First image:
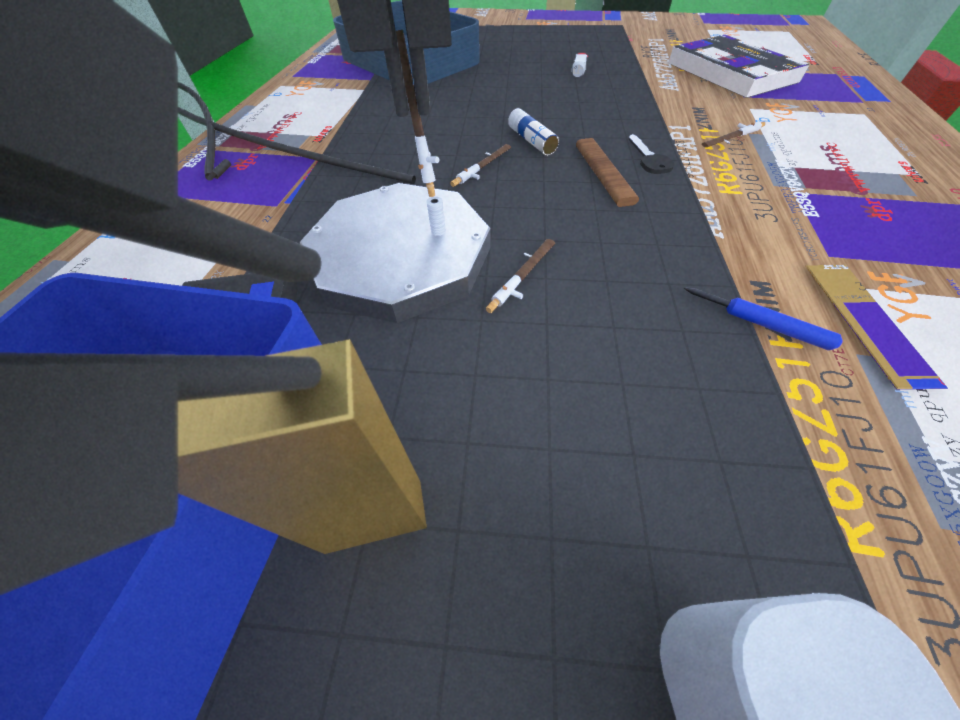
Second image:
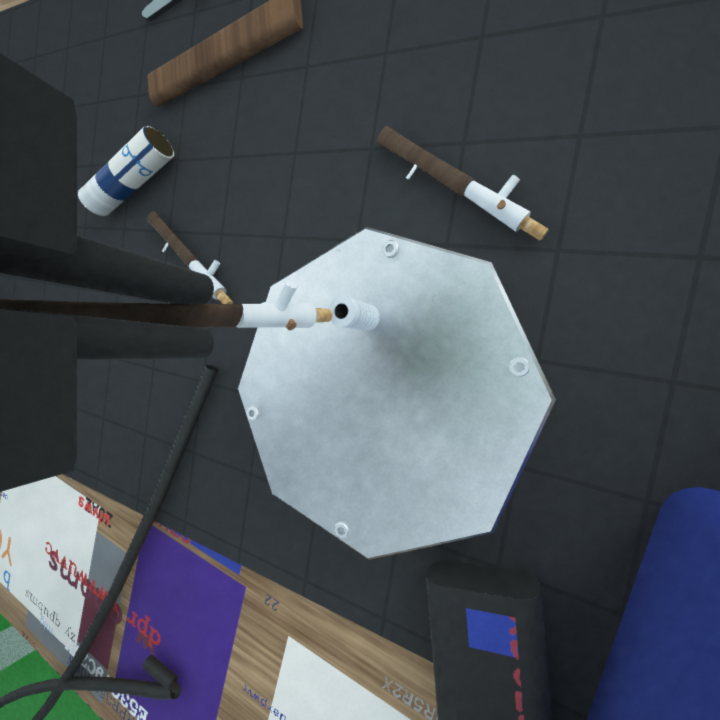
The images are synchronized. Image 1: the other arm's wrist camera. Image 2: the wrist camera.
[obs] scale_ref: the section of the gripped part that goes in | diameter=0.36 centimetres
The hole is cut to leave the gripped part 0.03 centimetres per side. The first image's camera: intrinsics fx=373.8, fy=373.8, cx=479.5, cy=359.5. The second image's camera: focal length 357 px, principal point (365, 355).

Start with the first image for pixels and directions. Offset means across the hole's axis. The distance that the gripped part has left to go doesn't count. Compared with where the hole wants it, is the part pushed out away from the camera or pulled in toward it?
Pushed out

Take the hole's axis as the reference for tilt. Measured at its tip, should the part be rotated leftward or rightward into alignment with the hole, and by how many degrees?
Leftward, 4.4°

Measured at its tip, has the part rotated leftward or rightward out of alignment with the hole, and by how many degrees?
Rightward, 4.4°

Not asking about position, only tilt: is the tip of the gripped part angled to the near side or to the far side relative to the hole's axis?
Near side

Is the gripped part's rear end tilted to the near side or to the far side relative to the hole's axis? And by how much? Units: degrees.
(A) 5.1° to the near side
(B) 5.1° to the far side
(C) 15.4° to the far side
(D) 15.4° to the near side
C
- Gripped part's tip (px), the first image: (432, 195)
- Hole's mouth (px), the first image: (434, 201)
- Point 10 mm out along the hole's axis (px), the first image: (432, 181)
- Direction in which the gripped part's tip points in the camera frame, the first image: [0.14, 0.76, 0.64]
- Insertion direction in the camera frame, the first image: [0.02, 0.57, 0.82]
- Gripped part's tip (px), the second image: (327, 315)
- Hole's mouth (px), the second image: (341, 311)
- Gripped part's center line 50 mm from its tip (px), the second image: (102, 316)
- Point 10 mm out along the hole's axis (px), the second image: (322, 306)
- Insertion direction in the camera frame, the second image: [0.39, 0.00, 0.92]
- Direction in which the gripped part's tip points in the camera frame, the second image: [0.61, -0.09, 0.78]
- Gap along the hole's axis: 1 mm
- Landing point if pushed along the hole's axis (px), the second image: (328, 315)
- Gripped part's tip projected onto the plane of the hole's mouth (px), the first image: (432, 197)
